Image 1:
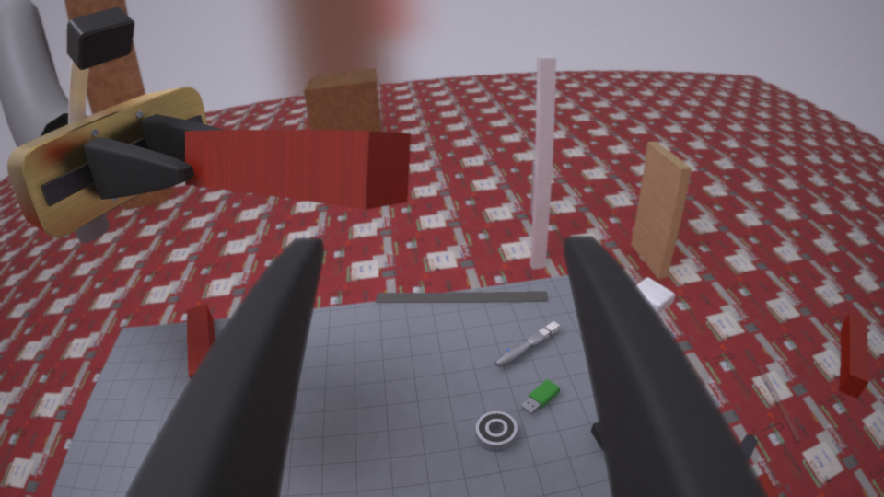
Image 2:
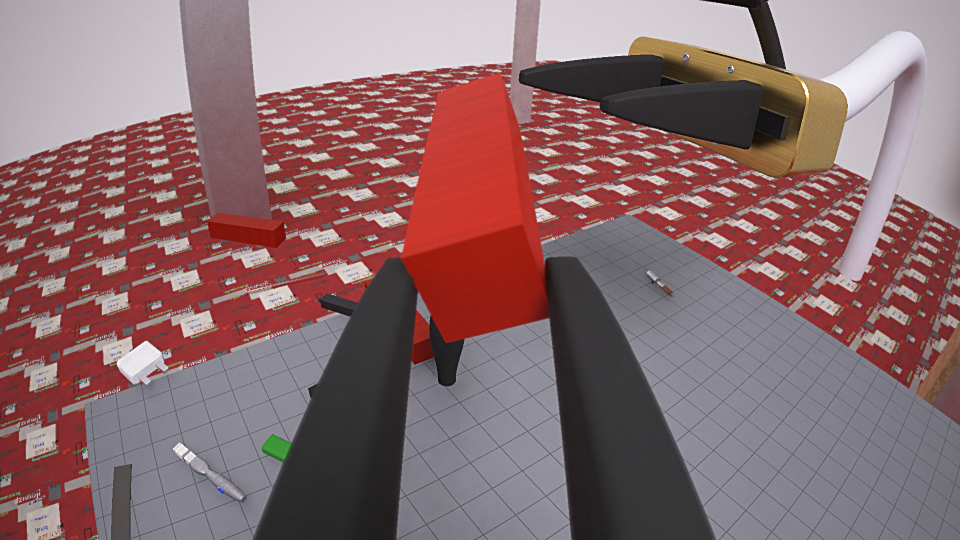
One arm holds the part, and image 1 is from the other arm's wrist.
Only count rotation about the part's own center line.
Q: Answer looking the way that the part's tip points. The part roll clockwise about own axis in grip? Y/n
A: no

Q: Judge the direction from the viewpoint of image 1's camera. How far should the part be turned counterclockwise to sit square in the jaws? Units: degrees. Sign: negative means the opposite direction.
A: 18

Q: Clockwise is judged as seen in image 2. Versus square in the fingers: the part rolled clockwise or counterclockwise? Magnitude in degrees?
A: counterclockwise, 18°

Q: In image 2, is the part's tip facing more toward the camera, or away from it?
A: away

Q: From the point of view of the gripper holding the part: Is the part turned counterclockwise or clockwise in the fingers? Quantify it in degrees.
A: counterclockwise, 18°
